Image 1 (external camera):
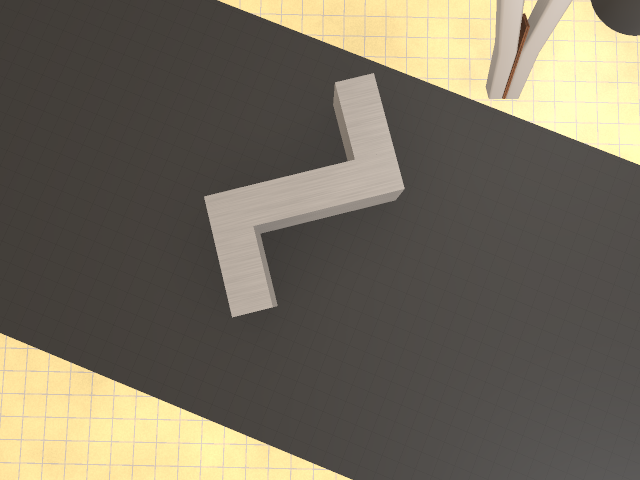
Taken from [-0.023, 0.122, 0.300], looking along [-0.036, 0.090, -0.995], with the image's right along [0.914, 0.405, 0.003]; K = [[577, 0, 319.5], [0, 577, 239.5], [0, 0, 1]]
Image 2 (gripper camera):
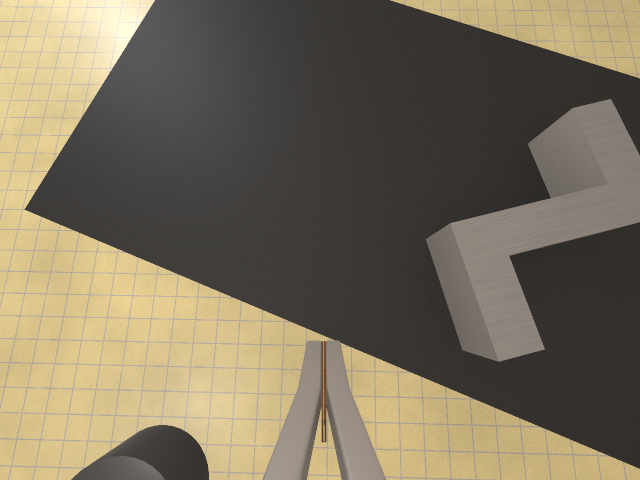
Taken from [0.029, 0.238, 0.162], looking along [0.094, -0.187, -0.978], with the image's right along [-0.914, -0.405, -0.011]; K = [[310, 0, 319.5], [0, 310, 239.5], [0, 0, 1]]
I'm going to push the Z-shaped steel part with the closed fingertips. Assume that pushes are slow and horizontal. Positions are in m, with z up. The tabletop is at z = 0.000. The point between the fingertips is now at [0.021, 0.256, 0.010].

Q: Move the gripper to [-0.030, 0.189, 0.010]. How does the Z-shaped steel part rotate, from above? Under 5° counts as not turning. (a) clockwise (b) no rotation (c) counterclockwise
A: b

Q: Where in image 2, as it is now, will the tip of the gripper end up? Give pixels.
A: [474, 262]

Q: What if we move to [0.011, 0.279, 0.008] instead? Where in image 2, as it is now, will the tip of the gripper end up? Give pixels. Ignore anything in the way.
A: [323, 406]

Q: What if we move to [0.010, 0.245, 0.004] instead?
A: [353, 335]

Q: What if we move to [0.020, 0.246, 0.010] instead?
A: [334, 331]

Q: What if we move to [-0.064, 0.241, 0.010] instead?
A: [511, 398]
